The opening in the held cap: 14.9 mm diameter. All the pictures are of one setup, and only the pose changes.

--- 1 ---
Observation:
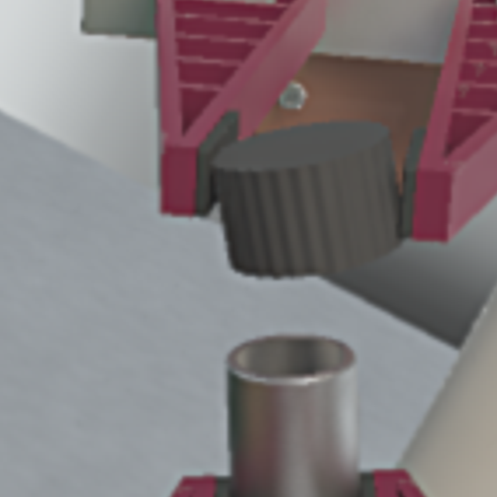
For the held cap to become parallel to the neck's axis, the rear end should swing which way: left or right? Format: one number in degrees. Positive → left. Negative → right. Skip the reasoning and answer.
-8
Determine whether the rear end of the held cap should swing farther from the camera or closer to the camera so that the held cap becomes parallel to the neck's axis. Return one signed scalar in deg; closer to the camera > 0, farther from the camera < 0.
+1
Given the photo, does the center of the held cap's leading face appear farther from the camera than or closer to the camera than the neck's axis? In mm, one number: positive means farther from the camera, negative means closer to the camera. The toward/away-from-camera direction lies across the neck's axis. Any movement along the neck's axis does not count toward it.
-0.2
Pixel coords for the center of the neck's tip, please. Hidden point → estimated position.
[290, 356]

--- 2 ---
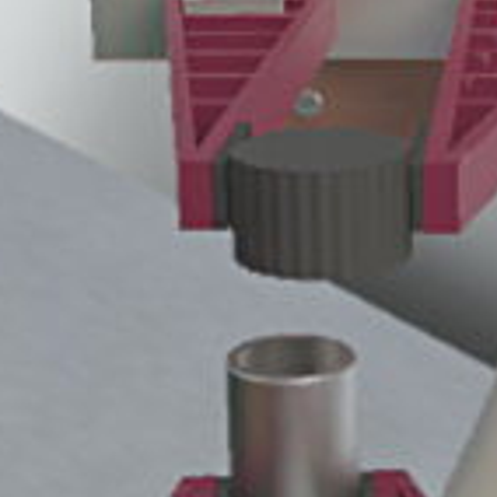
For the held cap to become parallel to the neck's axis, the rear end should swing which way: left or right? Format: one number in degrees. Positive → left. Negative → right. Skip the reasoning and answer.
0
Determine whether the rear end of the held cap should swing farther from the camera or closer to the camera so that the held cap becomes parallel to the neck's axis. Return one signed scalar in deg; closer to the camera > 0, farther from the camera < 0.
0
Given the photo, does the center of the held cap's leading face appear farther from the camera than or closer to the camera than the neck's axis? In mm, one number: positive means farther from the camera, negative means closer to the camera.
+0.2
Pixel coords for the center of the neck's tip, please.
[290, 356]

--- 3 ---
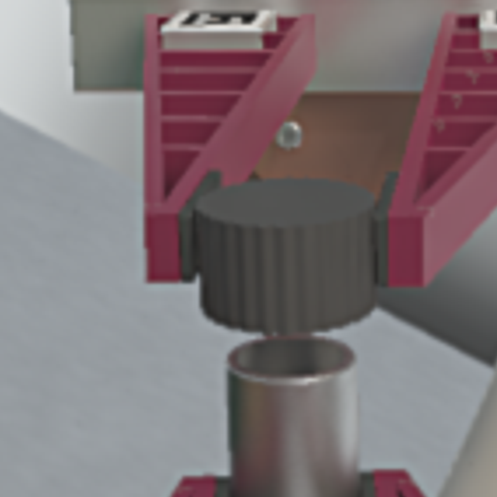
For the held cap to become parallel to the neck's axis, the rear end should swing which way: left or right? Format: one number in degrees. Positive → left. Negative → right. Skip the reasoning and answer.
0
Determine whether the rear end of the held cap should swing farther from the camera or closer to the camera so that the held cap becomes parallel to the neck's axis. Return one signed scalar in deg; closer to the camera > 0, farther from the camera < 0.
0
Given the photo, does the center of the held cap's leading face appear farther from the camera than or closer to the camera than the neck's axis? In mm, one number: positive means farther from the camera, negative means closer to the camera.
0.0
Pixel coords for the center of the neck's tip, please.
[290, 356]

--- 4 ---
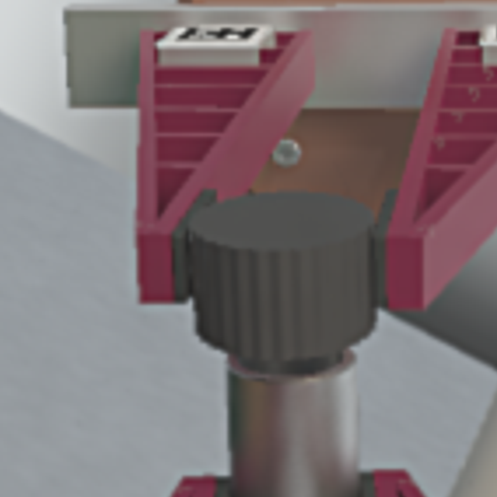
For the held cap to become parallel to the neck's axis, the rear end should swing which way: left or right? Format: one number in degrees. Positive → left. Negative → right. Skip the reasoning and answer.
0
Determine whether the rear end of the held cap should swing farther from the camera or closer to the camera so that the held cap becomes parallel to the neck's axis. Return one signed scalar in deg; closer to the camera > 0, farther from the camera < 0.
-2
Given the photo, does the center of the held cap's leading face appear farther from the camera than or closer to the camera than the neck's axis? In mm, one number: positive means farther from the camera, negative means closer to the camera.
-4.9
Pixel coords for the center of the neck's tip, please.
[290, 356]

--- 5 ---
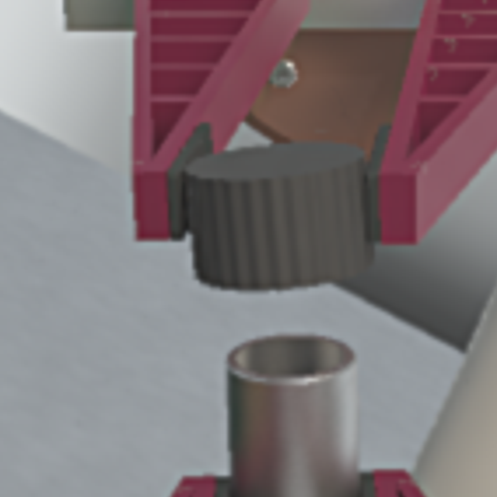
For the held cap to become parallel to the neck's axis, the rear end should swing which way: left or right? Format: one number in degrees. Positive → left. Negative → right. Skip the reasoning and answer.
-3
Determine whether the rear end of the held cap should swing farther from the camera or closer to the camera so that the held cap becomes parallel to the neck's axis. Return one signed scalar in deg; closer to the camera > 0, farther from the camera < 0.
+4
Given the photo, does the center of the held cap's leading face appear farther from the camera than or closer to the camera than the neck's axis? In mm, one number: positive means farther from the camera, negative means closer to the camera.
-2.1
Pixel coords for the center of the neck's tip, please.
[290, 356]

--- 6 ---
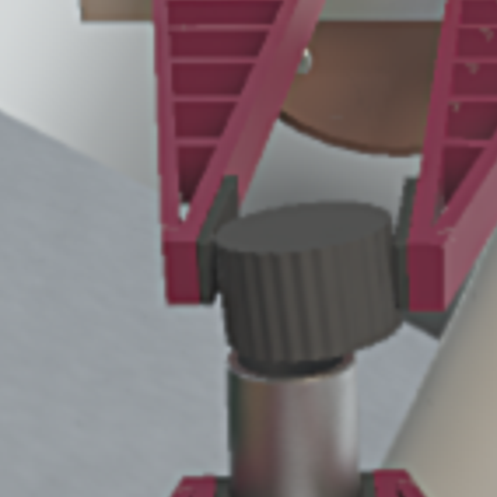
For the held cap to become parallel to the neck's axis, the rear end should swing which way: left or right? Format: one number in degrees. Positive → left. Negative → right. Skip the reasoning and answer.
-5
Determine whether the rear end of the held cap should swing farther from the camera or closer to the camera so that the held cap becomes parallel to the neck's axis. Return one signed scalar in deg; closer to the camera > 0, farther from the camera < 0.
+1
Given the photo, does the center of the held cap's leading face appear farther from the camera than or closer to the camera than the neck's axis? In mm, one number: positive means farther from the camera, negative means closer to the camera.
-1.2
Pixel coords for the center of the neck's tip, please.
[290, 356]
